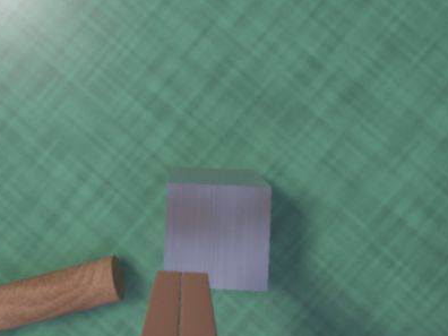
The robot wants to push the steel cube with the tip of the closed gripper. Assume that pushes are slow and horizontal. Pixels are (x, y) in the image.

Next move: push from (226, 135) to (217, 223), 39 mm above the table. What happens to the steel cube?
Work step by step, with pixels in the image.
In the image, it goes mostly down.
The center of mass is at (214, 221). Projected to the push's height, it's at (216, 233).
The push's line passes through the center of mass.
Pushing down, through the center of mass, slides it with almost no turn.
Answer: It slides along with almost no turn.
